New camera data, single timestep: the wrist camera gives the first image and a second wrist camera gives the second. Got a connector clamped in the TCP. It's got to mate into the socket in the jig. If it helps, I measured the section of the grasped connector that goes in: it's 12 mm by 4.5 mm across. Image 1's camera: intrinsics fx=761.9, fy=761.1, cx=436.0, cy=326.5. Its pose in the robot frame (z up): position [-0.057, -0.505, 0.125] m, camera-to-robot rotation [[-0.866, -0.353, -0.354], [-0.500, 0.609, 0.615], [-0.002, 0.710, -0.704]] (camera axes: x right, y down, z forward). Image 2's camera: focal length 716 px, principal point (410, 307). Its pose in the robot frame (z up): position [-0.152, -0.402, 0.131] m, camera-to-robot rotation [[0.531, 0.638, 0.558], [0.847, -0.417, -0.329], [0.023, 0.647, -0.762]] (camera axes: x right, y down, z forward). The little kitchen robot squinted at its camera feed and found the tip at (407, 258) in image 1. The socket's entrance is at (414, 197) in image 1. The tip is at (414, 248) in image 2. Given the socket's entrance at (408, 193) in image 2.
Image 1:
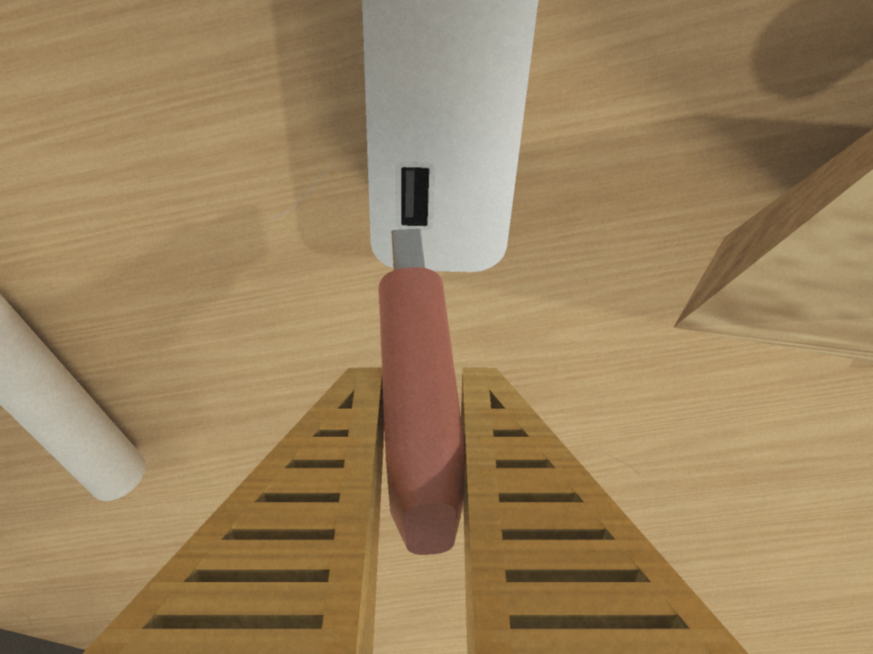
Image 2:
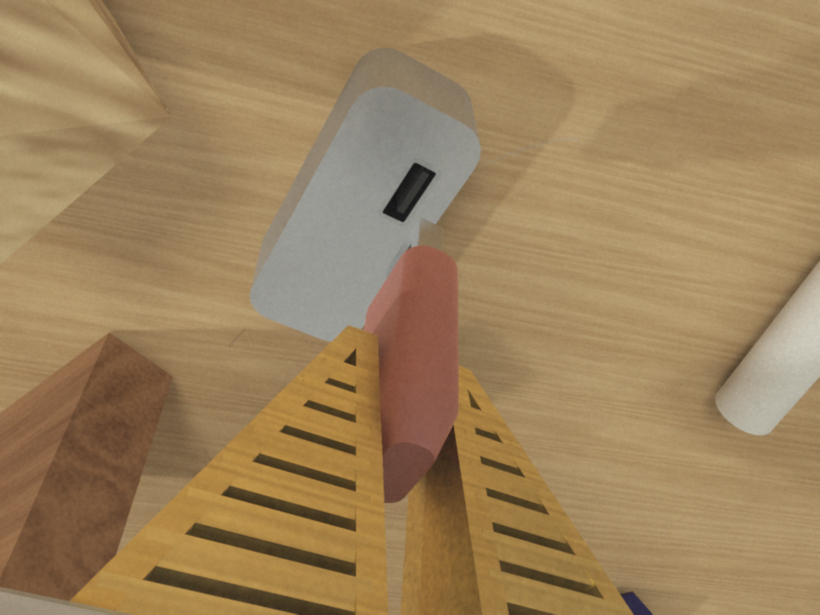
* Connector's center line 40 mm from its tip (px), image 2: (400, 427)
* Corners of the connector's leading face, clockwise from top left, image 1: (390, 228), (420, 227), (422, 286), (394, 287)
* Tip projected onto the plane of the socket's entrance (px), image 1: (409, 196)
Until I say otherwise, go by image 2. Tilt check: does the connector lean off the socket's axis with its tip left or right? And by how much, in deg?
Right, 4°
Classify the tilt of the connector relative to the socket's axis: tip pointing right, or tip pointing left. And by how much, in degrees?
Right, 4°
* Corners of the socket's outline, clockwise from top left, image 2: (414, 161), (437, 173), (403, 222), (381, 212)
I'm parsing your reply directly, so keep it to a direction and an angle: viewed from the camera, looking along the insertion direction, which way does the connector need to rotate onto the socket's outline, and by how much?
clockwise 2°
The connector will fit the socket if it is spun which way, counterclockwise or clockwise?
clockwise
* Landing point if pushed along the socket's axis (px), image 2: (412, 196)
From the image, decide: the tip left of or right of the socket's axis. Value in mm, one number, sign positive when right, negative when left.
0.6
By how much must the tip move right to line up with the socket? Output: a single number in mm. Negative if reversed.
-0.6
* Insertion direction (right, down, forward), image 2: [-0.02, -0.65, 0.76]
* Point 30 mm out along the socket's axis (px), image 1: (410, 320)
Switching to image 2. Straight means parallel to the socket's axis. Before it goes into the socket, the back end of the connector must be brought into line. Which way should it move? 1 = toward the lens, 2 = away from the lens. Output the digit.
2
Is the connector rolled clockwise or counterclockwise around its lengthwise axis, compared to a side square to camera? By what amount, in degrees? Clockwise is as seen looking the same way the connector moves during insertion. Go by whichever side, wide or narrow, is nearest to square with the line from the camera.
Clockwise, 24°
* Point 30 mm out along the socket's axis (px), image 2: (413, 297)
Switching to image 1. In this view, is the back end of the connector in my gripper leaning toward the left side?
No
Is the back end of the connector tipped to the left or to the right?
right
